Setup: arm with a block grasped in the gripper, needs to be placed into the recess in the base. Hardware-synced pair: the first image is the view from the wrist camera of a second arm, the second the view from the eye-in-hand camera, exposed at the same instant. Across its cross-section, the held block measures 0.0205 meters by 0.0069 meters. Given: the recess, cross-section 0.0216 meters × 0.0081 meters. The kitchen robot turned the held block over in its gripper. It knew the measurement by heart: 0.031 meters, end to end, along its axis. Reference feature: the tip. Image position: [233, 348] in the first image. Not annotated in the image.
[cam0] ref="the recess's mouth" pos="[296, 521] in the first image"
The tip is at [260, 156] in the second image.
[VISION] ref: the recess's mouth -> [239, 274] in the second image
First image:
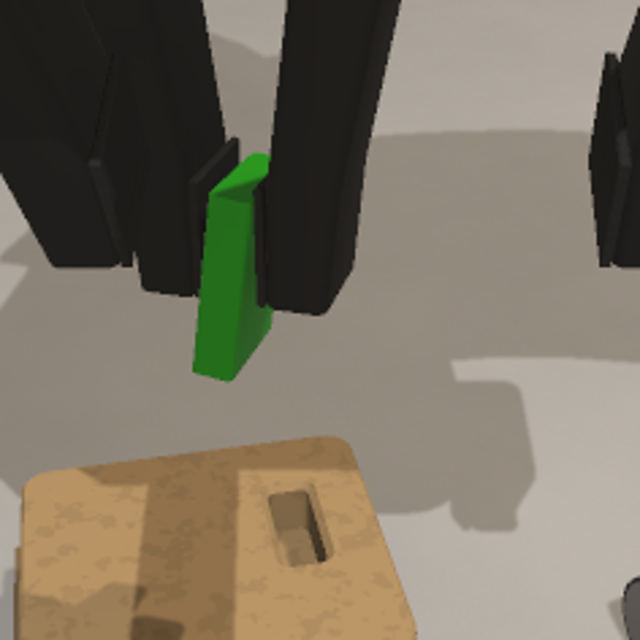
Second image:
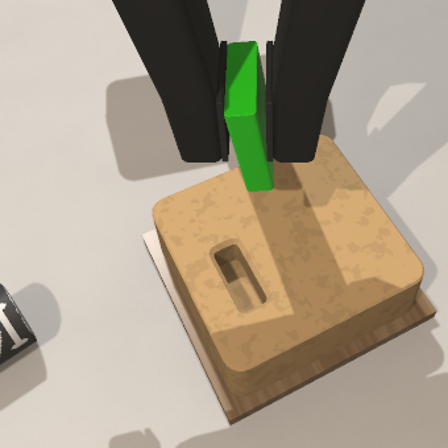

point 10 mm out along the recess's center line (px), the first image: [295, 479]
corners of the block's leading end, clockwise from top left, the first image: [235, 316], [272, 326], [231, 383], [190, 372]
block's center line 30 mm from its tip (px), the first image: [251, 183]
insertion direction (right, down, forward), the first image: [-0.03, 0.88, 0.47]
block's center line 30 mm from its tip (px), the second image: [241, 80]
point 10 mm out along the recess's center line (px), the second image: [238, 257]
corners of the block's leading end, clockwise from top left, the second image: [247, 124], [274, 122], [274, 190], [246, 192]
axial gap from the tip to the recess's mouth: 43.6 mm
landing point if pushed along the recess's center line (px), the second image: [263, 243]
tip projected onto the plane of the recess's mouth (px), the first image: [242, 551]

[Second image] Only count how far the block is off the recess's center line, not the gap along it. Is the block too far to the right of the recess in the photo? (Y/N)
Y

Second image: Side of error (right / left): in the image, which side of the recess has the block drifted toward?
Right

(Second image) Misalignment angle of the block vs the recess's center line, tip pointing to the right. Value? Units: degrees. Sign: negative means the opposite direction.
7

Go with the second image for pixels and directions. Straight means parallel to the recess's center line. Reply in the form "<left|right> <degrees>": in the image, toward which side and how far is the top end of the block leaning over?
left 7

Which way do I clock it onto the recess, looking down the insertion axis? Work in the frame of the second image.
Counterclockwise

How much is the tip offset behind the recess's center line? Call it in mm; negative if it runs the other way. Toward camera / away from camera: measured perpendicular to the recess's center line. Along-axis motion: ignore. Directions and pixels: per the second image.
9.8

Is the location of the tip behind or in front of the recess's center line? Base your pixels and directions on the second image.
behind

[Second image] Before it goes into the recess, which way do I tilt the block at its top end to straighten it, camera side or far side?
Far side
